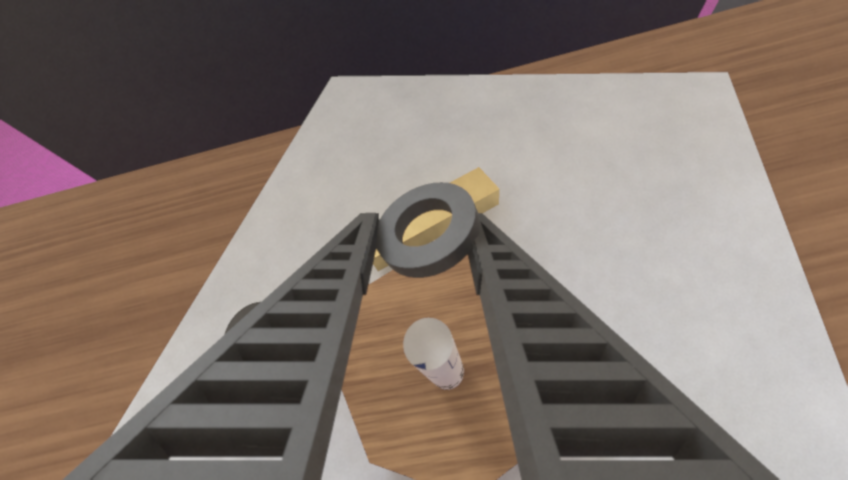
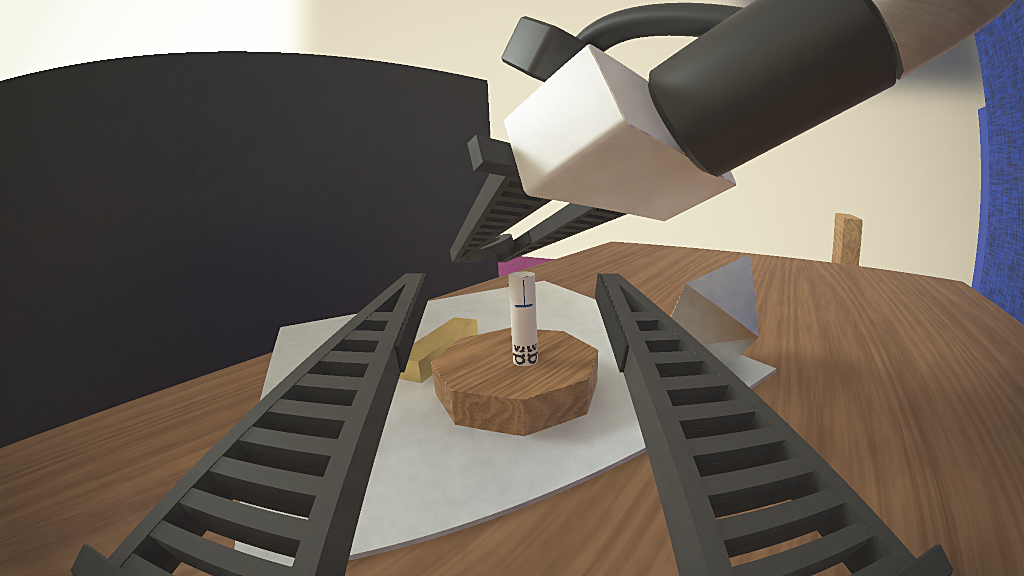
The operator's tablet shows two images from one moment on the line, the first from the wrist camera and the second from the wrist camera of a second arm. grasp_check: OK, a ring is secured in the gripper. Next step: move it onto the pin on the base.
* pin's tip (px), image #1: (427, 342)
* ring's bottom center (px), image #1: (429, 233)
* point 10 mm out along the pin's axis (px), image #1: (421, 333)
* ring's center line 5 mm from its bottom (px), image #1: (423, 222)
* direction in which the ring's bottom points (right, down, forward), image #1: [0.38, 0.61, 0.69]
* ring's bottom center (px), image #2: (488, 252)
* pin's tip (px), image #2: (521, 274)
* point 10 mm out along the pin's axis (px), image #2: (520, 254)
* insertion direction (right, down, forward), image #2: [0.05, 0.97, 0.25]
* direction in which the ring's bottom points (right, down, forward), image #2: [0.31, 0.91, 0.27]
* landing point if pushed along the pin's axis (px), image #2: (489, 266)
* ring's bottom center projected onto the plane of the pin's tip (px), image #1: (433, 246)
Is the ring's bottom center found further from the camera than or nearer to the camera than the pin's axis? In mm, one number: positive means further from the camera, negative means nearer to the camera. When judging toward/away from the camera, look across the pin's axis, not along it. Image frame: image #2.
23.5
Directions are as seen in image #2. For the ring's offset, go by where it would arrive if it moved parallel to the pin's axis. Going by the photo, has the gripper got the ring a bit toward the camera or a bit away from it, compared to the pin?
A bit away from the camera, 23.5 mm.
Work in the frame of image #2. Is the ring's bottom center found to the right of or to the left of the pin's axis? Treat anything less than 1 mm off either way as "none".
left
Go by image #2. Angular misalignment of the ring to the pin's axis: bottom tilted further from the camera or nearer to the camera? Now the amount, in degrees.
2° further
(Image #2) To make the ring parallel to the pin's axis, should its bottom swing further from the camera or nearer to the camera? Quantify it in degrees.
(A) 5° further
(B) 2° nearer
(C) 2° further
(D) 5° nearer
B
